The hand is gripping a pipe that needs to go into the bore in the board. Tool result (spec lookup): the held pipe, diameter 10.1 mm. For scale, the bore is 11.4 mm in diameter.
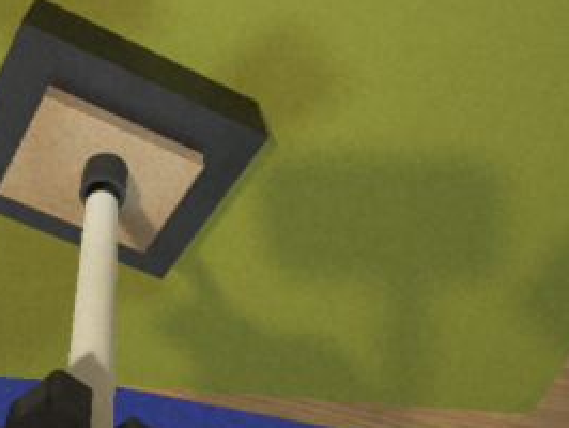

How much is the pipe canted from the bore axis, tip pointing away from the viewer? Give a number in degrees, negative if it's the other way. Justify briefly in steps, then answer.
If it were straight, the pipe would be seen about 41° from end-on
It's seen about 37° from end-on
Its tail end leans 41 - 37 = 4° toward the viewer, so its tip points away from the viewer
=> 4
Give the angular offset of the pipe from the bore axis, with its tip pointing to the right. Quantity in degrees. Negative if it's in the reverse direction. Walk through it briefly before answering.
Tip at (101, 204)
50 mm back along its center line: (93, 337)
If it were straight, that would be at (80, 347)
The difference has a component of 11.4 px to the right
At about 4.26 px/mm, that's 11.4 / 4.26 = 2.7 mm
Its tail end leans asin(2.7 / 50) = 3° that way, so its tip points to the left
=> -3
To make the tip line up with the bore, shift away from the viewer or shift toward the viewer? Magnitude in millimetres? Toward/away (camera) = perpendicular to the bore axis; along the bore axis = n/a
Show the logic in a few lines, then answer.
Tip at (101, 204), bore at (102, 195)
Gap along the axis ≈ 5.0 mm
Pushed straight in, it lands at (103, 194)
Its miss has a component of 1.1 px toward the viewer
Scale that way ≈ 2.4 px/mm
Offset = 1.1 / 2.4 = 0.5 mm
=> Away, 0.5 mm
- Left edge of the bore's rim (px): (85, 192)
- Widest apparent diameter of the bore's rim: 35 px
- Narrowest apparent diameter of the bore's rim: 27 px
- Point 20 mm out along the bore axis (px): (95, 239)
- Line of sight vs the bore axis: 40°
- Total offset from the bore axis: 0.5 mm
